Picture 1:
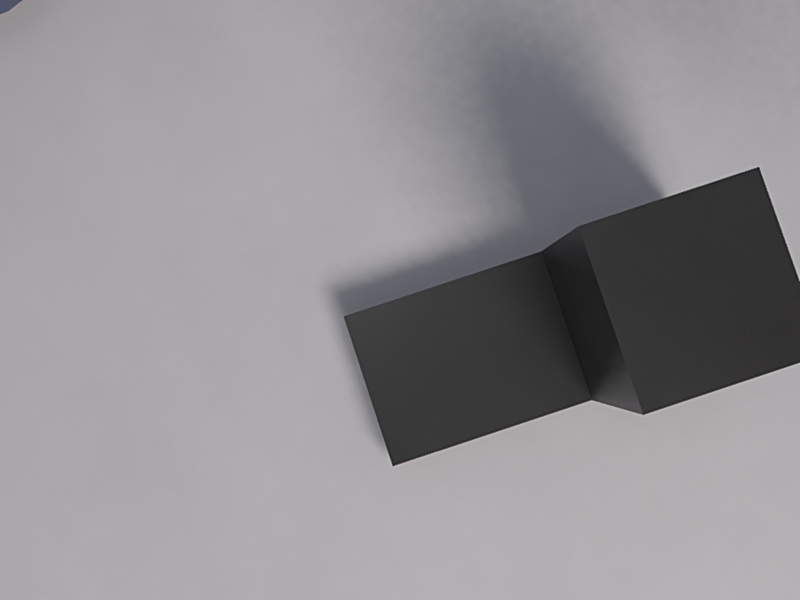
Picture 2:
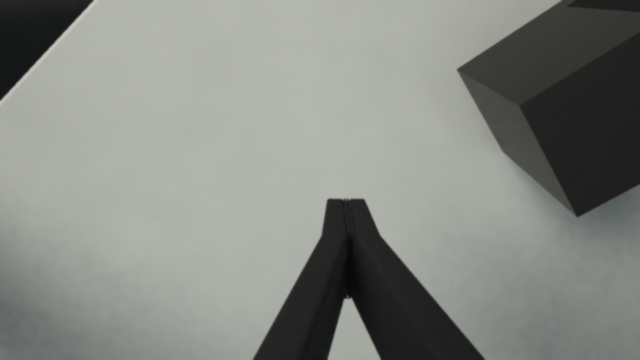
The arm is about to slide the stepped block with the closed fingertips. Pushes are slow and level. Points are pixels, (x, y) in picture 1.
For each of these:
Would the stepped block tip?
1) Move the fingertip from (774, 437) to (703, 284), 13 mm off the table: No.
